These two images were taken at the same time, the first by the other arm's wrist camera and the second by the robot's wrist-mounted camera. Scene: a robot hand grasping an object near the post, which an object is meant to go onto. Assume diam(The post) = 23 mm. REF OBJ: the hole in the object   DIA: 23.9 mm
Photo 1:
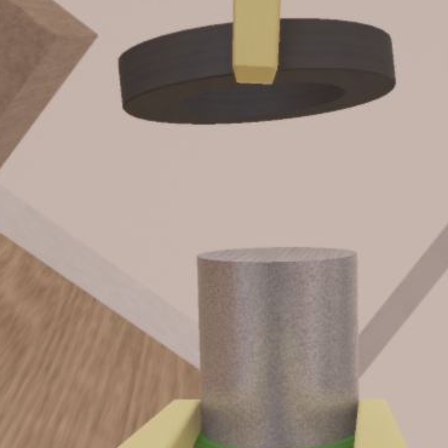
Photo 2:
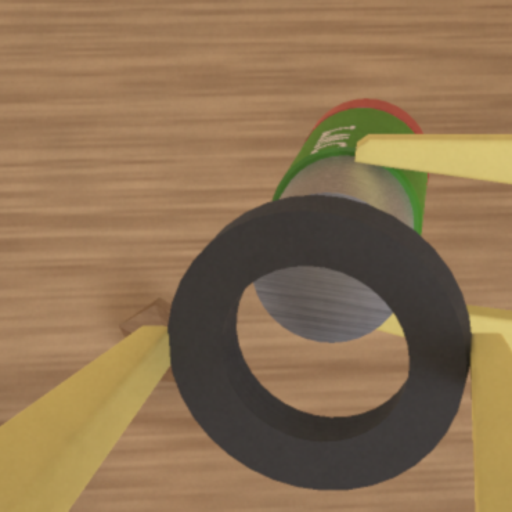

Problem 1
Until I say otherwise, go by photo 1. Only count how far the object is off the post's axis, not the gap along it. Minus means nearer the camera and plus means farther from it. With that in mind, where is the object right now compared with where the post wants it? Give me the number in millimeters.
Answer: -2 mm

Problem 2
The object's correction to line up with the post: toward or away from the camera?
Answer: Away

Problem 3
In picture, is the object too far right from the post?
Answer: No

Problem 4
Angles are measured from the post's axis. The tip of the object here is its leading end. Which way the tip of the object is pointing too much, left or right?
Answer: It points too much to the right.

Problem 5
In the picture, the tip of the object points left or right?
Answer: right

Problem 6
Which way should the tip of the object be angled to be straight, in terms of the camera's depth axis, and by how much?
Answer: Away from the camera, 7°

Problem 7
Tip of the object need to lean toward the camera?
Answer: No
